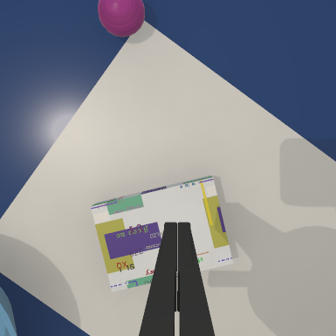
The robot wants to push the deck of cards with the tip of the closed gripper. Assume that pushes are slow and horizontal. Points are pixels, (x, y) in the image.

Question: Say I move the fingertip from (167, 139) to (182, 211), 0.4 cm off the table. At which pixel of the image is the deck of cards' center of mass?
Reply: (162, 231)

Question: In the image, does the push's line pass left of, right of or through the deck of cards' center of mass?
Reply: Right of it

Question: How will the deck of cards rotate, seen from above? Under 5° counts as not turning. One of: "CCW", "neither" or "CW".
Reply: CW
